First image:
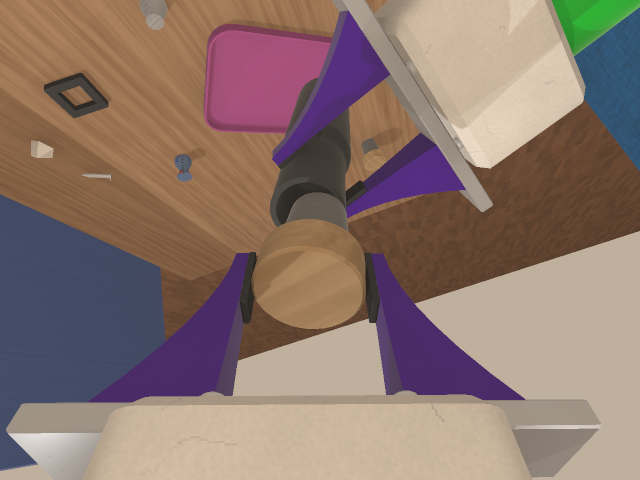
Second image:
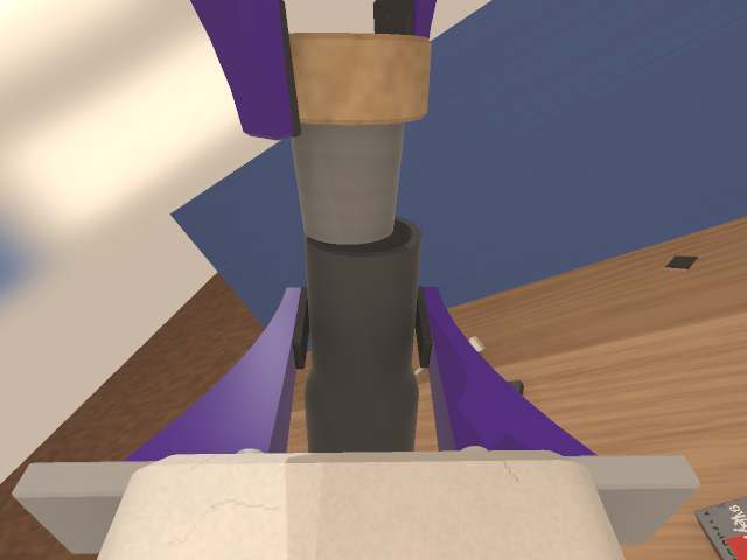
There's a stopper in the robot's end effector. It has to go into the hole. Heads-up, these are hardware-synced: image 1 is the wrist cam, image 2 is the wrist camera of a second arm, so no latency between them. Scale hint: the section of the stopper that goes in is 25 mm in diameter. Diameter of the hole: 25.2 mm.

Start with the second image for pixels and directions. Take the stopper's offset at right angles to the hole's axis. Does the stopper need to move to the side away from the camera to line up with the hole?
Yes
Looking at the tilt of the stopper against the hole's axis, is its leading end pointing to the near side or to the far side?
near side
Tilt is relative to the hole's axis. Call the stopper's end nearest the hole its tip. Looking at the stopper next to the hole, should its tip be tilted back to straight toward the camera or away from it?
Its tip should be tilted back away from the camera.
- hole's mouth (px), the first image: (307, 211)
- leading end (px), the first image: (318, 216)
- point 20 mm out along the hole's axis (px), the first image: (303, 241)
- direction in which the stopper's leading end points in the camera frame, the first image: [0.08, -0.61, 0.79]
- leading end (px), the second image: (348, 228)
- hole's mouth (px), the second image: (363, 231)
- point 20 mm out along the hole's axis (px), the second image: (363, 152)
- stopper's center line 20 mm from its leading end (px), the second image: (347, 144)
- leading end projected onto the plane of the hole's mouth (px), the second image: (349, 235)
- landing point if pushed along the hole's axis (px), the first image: (318, 214)
